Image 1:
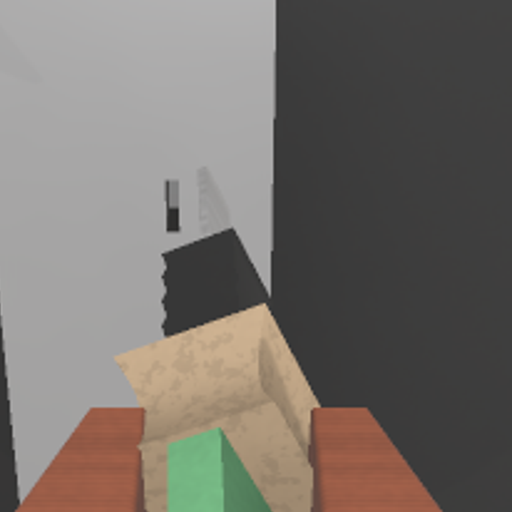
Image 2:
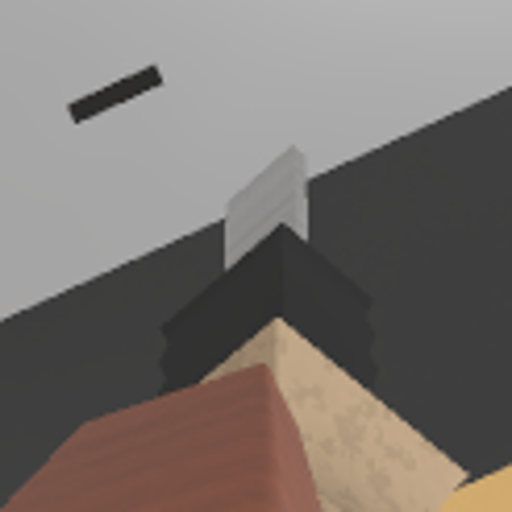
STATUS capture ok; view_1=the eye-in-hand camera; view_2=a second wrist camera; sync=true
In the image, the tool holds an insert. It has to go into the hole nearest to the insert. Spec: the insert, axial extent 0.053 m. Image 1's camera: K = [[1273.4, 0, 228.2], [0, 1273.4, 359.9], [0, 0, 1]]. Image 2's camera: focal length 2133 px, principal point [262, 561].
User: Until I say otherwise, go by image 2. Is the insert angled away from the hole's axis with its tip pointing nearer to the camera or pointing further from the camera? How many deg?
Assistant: 3° nearer
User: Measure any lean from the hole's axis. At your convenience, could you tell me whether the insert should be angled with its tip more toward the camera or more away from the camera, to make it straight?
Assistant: Away
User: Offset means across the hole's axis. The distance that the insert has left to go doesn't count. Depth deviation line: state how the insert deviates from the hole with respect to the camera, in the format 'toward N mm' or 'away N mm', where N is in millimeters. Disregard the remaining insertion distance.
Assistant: away 3.7 mm
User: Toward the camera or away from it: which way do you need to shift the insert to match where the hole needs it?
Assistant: Toward
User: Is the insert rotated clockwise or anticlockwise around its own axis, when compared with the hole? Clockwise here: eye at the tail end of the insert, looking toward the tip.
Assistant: Anticlockwise
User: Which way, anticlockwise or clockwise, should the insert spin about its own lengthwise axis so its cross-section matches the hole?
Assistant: Clockwise
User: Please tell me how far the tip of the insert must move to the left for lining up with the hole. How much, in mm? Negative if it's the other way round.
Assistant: +6.1
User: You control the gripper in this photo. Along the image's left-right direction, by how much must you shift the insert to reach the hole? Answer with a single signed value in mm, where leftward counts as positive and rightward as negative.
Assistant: +6.1 mm
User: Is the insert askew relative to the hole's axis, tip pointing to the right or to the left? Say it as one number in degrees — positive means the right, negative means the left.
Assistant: +11
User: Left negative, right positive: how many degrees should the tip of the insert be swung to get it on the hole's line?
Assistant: -11°
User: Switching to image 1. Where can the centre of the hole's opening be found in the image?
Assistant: [172, 206]
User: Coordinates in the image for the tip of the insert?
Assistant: [213, 188]
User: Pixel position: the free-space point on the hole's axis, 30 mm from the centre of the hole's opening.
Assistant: [158, 359]
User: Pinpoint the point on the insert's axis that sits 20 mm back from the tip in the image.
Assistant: [221, 331]
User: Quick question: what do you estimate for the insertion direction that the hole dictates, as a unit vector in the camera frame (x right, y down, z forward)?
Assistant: [0.00, -0.50, 0.86]
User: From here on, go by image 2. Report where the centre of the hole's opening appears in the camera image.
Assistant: [114, 94]
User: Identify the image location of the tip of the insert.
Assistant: [265, 178]
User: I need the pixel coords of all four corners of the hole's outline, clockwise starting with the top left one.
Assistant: [65, 105], [154, 63], [164, 83], [75, 124]
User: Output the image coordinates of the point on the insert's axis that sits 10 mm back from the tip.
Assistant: [266, 278]
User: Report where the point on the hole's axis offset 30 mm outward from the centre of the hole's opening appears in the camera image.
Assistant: [191, 336]
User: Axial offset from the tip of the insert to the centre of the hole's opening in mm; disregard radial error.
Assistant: 9.4 mm
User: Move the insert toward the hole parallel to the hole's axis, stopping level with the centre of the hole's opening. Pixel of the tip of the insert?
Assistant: [237, 113]
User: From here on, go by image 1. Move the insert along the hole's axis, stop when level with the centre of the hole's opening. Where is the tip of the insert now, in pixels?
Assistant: [214, 150]
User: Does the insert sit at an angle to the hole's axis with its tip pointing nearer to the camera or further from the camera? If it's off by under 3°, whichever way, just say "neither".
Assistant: Nearer
